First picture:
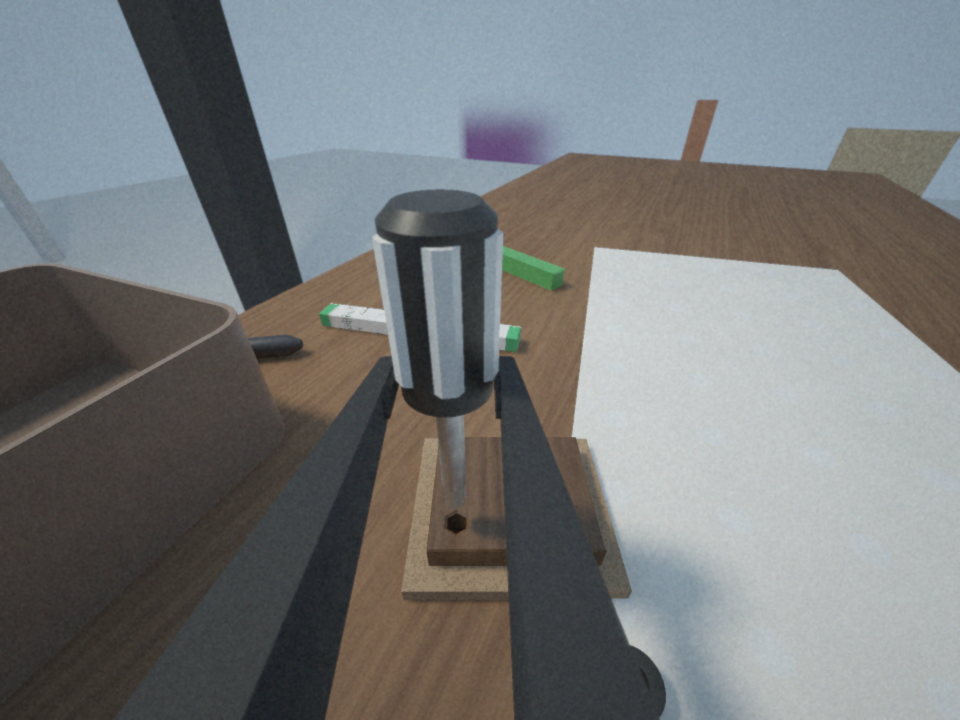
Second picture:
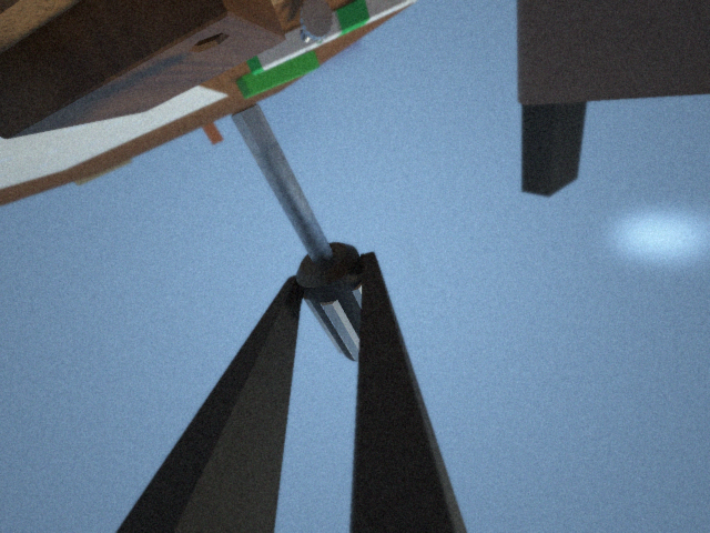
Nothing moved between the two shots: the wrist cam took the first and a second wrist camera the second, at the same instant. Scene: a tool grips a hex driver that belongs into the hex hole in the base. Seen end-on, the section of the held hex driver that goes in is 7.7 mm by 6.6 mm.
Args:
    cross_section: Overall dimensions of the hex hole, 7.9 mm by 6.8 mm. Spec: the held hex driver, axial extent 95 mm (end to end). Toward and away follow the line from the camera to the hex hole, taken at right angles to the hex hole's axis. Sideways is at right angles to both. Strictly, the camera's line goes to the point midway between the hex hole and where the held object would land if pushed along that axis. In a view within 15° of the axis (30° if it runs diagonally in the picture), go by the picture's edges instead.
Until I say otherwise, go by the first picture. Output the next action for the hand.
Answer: It's lined up and straight, so push it straight in.
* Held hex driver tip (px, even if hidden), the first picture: (455, 499)
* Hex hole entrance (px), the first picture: (456, 521)
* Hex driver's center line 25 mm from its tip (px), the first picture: (452, 449)
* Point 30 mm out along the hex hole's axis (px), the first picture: (453, 467)
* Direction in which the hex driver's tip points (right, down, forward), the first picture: [0.00, 0.81, 0.59]
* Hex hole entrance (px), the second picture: (209, 43)
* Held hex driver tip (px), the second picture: (244, 108)
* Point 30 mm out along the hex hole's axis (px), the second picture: (279, 174)
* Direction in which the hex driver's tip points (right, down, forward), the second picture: [-0.35, -0.76, -0.55]
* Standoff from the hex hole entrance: 13.1 mm
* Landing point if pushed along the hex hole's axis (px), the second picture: (209, 43)
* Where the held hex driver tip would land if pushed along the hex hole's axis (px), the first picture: (456, 521)
